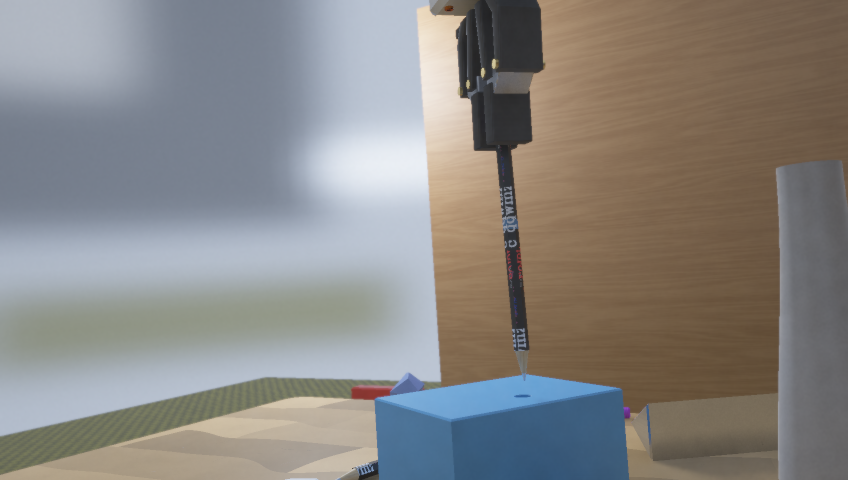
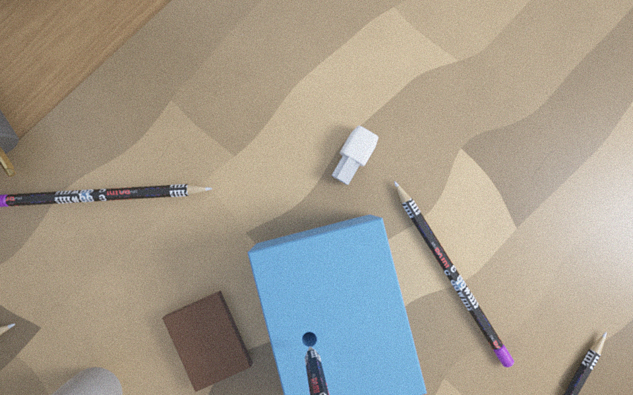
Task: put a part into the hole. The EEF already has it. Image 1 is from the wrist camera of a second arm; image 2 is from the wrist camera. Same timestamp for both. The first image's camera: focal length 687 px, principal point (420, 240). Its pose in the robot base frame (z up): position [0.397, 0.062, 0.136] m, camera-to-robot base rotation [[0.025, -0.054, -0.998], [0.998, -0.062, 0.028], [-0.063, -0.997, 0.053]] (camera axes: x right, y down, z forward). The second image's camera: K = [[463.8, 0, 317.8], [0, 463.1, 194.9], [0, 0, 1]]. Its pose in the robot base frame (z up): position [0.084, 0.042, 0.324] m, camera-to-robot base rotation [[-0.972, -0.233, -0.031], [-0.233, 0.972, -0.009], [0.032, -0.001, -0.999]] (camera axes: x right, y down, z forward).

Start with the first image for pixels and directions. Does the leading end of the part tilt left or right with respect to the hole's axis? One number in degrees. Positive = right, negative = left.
1.2
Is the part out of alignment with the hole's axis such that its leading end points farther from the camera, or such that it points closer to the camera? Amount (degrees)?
2.6° closer
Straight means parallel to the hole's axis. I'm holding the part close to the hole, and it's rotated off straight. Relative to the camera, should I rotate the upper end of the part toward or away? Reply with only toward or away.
toward
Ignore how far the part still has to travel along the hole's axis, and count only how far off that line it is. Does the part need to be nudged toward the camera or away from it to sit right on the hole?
Toward it
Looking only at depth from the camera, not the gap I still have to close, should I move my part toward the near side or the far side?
Toward the near side.
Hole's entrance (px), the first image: (522, 396)
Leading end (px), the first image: (524, 380)
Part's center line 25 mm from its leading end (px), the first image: (519, 328)
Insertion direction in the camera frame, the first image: [0.06, 1.00, -0.05]
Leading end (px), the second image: (310, 346)
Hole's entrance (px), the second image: (309, 339)
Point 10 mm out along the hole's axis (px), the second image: (309, 345)
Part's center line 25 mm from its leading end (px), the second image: (313, 364)
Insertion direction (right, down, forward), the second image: [-0.03, 0.00, 1.00]
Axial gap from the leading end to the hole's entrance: 7.2 mm
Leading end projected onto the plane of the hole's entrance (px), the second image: (309, 342)
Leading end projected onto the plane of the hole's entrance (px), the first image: (525, 395)
